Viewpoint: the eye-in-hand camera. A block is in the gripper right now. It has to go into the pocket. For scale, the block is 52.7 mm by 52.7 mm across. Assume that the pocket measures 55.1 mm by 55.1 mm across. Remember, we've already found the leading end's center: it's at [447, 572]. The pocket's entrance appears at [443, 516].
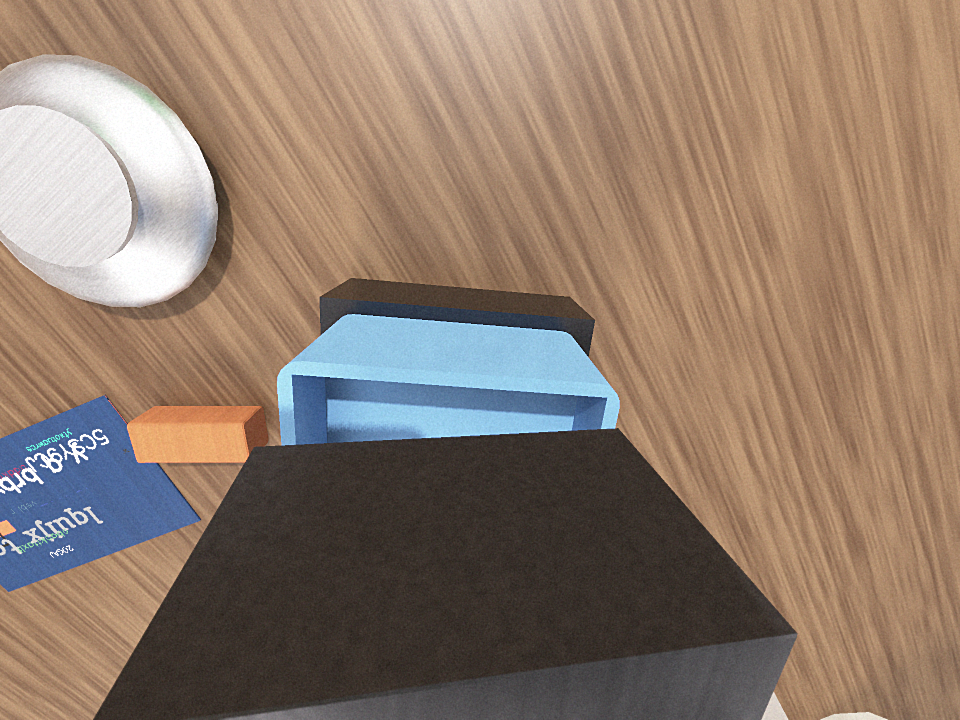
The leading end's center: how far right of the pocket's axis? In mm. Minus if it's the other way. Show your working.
Leading end at [447, 572], pocket at [443, 516]
Gap along the axis ≈ 13.3 mm
Pushed straight in, it lands at [450, 519]
Its miss has a component of 7.6 px right
Scale that way ≈ 5.11 px/mm
Offset = 7.6 / 5.11 = 1.5 mm
Answer: +1.5

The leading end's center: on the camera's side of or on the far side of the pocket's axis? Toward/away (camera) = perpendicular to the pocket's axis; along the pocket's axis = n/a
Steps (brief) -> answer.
Leading end at [447, 572], pocket at [443, 516]
Gap along the axis ≈ 13.3 mm
Pushed straight in, it lands at [450, 519]
Its miss has a component of 3.0 px away from the camera
Scale that way ≈ 4.2 px/mm
Offset = 3.0 / 4.2 = 0.7 mm
Answer: Far side

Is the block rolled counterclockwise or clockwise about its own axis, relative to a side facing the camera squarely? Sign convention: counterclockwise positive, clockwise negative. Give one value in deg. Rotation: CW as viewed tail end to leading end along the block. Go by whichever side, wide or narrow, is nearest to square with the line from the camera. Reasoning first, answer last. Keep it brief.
Across its leading end, its midline runs from [280, 589] to [595, 557]
Square to the camera, that would run from [283, 598] to [596, 548]
So it's rolled about 5° clockwise
Answer: -5

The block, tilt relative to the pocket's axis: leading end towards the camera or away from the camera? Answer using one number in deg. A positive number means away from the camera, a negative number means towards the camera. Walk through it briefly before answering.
Leading end at [447, 572]
20 mm back along its center line: [460, 699]
If it were straight, that would be at [439, 697]
The difference has a component of 2.8 px away from the camera
At about 5.45 px/mm, that's 2.8 / 5.45 = 0.5 mm
Its tail end leans asin(0.5 / 20) = 1° that way, so its leading end points towards the camera
Answer: -1

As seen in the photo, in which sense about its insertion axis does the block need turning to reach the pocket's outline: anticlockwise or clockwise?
clockwise

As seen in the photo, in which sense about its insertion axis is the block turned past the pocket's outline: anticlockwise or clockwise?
anticlockwise

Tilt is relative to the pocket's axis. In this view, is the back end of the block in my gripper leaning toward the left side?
No

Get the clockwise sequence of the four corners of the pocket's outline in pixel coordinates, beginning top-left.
[291, 374], [607, 397], [560, 625], [306, 614]

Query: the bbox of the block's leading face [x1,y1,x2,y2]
[254, 427, 617, 697]

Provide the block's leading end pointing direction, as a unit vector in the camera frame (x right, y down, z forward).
[-0.16, -0.37, 0.92]
